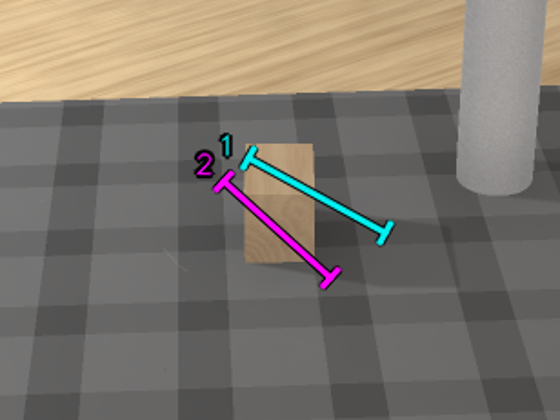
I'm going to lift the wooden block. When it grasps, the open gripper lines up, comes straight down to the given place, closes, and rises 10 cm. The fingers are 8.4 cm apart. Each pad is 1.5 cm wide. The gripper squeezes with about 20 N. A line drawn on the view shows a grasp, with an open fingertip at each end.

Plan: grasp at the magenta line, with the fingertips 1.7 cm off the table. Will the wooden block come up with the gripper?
No
